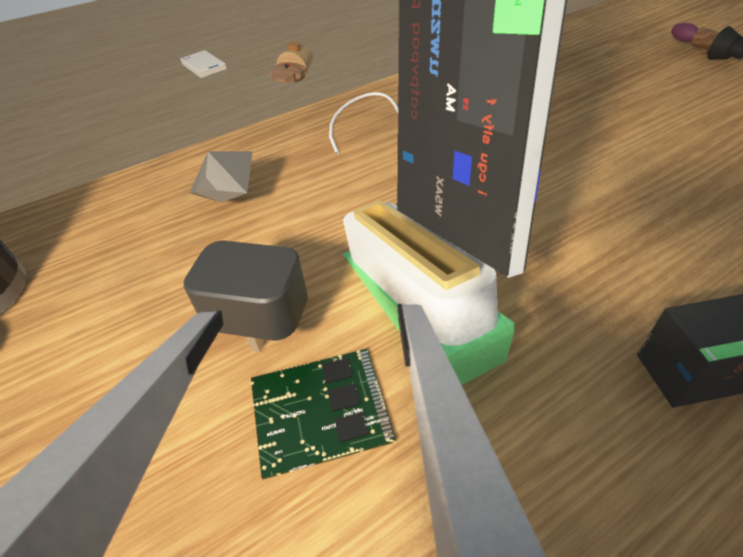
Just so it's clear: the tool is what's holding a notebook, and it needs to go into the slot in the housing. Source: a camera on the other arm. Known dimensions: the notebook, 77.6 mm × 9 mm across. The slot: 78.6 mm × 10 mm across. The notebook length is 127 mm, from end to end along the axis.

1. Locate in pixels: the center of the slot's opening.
(407, 234)
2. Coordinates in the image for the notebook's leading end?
(452, 237)
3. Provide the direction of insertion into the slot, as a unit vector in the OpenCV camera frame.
[0.17, 0.82, 0.55]
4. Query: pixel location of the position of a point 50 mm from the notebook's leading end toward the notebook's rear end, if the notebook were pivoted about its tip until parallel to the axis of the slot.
(441, 122)
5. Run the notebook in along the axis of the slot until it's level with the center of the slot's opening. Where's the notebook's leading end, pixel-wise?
(452, 240)
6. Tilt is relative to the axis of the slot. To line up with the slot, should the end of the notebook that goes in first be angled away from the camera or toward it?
away
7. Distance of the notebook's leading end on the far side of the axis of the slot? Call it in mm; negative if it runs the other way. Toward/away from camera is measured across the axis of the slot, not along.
-10.9
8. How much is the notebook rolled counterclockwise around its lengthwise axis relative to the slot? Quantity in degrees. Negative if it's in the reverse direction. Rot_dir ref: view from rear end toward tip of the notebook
2
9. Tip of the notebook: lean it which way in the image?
Right
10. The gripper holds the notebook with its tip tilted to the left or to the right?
The tip is tilted to the left.
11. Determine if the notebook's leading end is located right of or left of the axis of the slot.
right
